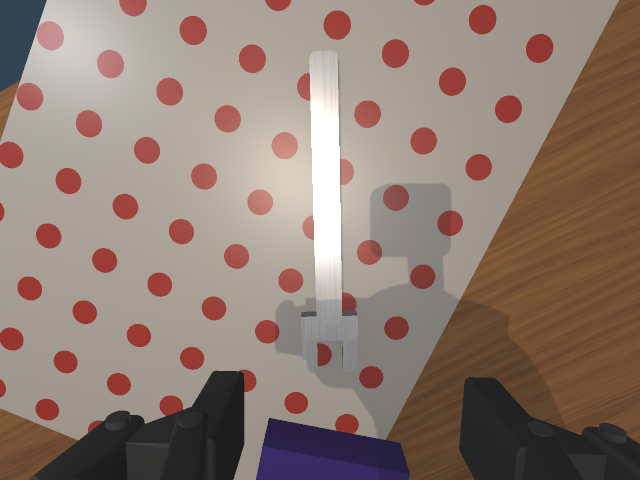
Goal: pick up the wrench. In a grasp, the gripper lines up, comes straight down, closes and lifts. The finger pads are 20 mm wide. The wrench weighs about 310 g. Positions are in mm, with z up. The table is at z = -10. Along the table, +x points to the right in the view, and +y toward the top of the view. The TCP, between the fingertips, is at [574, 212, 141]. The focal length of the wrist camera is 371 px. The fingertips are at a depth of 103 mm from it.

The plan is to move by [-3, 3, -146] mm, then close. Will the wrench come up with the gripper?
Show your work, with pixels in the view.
Open fingertips: [284, 276] and [375, 278]
Their height above the table: 5 mm
Way in: clear.
The fingers overlap it by 5 mm from their tips.
Width at the pads: 17 mm
Once gripped, the pads press on it head-on.
Weight: about 310 g
Center of mass: [327, 234], 29 mm horizontally from the middle of where it's gripped
The pads can hold that.
Answer: Yes.

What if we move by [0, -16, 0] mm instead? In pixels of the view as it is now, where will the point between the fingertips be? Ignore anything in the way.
[352, 464]

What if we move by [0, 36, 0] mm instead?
[354, 283]
